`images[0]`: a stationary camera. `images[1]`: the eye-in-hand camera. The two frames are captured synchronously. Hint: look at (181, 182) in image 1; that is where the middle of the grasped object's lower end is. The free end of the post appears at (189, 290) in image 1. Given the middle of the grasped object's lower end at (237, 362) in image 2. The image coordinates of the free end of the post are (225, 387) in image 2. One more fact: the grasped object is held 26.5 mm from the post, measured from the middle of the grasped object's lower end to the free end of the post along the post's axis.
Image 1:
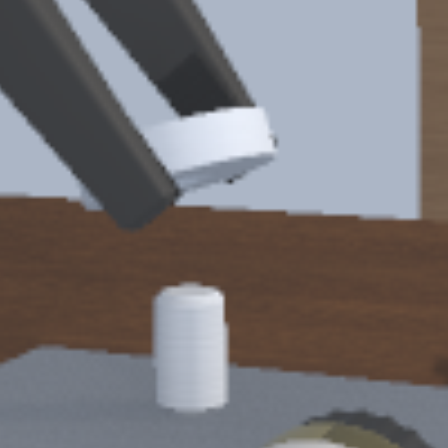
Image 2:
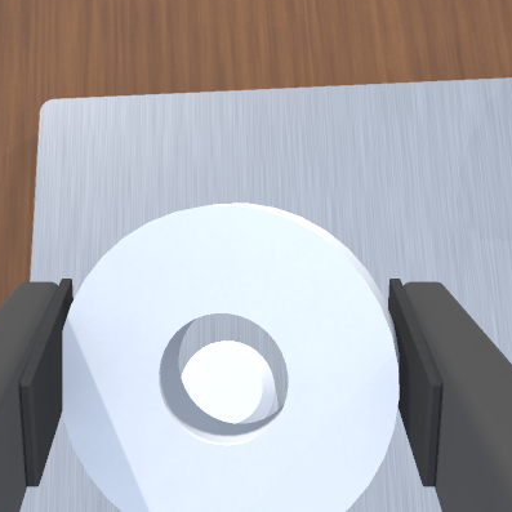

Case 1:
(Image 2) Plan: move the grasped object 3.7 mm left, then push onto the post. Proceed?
No. Swing the grasped object's top 7° right and 20° toward the top of the picture, pivoting on its lower end. Then make that move, and guide it straight on.
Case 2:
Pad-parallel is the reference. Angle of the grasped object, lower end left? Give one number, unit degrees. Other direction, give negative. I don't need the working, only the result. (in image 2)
-10
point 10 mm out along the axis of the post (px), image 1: (189, 249)
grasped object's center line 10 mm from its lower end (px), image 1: (170, 142)
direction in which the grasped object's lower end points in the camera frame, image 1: [0.26, 0.94, -0.23]
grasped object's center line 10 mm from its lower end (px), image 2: (224, 376)
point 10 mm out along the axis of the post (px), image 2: (221, 378)
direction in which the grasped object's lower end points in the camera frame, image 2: [0.18, 0.01, 0.98]
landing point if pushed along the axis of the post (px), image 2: (247, 387)
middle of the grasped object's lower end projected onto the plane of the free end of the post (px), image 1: (182, 293)
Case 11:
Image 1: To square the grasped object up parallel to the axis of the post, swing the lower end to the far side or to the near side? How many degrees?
15° to the far side
